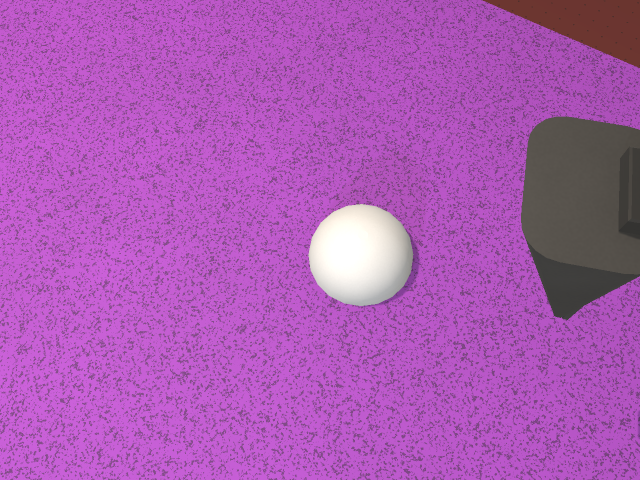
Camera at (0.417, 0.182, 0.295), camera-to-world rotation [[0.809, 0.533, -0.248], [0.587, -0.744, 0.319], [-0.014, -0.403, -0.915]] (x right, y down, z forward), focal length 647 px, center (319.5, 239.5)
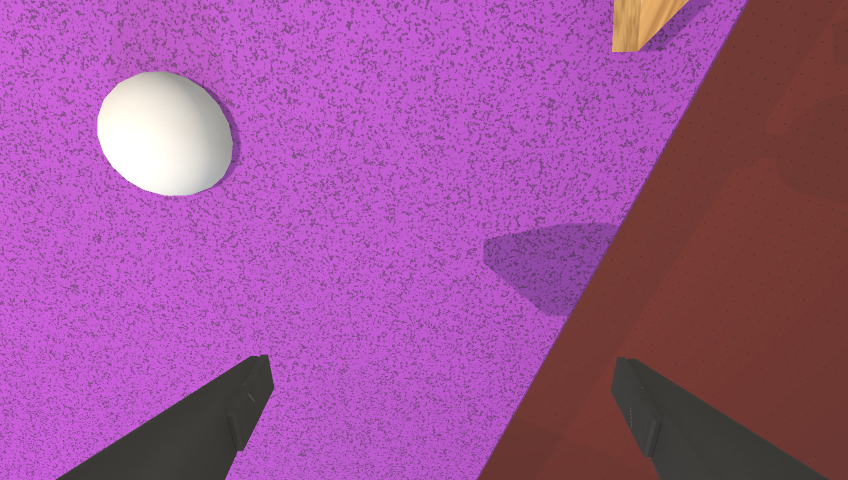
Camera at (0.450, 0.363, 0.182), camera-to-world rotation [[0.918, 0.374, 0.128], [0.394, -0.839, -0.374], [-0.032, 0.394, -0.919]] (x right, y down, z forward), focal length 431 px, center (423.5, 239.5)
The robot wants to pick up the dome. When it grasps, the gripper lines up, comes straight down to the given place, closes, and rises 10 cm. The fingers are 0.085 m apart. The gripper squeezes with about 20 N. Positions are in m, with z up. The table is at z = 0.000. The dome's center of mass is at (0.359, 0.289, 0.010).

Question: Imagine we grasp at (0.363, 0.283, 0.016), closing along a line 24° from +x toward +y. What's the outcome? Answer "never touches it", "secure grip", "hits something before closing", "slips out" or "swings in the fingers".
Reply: slips out
